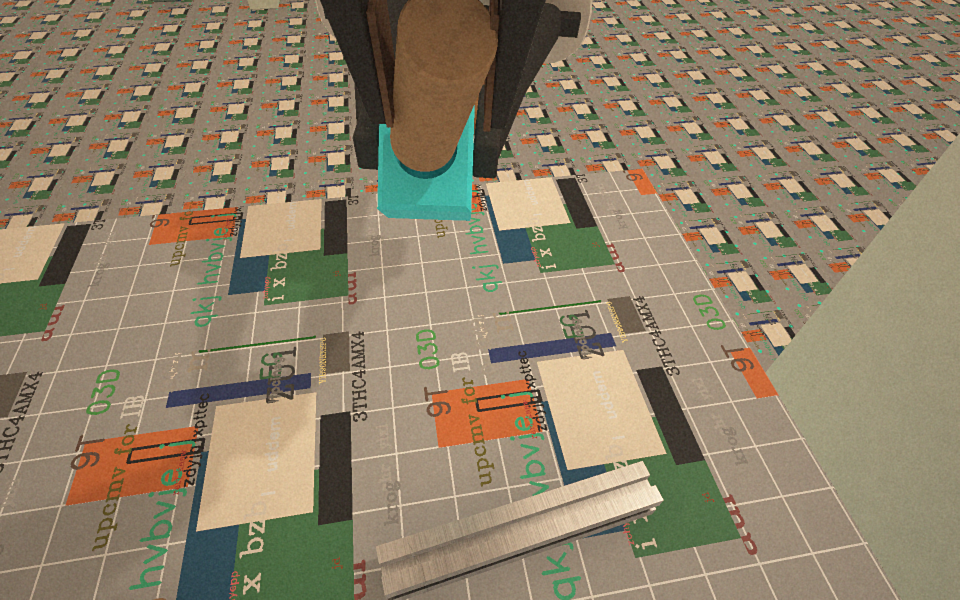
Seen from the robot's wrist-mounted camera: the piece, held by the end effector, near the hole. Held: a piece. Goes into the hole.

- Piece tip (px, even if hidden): (423, 140)
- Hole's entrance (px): (425, 146)
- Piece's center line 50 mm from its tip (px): (443, 57)
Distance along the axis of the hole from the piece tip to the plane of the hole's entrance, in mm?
Can't tell exactly from nearly end-on: about 0 to 13 mm. A look from the side would help.
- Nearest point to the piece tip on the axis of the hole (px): (423, 140)
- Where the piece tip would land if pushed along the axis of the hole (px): (425, 146)
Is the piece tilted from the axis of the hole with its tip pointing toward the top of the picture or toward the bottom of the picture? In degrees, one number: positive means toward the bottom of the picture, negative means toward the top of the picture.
6
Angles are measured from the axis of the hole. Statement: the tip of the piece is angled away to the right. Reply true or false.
false
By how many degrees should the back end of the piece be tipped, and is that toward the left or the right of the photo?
9°, toward the left.
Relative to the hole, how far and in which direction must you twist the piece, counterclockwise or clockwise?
Twist it 20° clockwise.
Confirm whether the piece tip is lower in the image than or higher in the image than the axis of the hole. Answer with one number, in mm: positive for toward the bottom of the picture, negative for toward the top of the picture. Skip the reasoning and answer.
0.0
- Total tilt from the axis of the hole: 11 degrees
